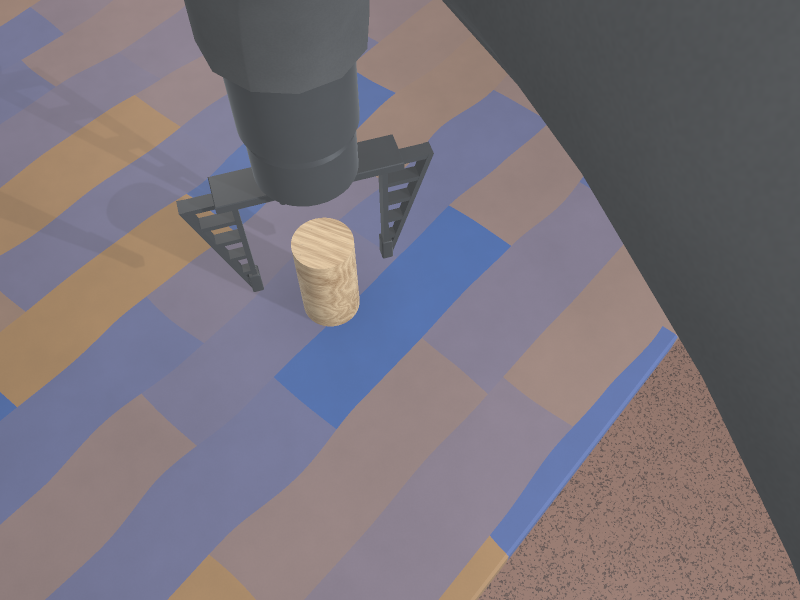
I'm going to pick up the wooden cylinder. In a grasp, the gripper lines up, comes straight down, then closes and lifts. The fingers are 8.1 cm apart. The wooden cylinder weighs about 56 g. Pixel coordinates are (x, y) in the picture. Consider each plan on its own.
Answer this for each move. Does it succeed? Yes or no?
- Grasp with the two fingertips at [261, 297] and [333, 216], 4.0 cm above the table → No
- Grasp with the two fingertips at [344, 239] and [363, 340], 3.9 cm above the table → No
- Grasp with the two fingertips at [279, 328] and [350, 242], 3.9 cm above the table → Yes
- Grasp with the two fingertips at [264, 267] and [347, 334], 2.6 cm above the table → No
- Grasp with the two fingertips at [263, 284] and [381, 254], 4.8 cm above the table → Yes
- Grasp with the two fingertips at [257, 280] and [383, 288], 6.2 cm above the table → No
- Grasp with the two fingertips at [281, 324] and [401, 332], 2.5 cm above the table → No
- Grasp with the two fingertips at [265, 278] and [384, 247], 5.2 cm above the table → Yes
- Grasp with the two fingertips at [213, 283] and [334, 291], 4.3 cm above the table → No
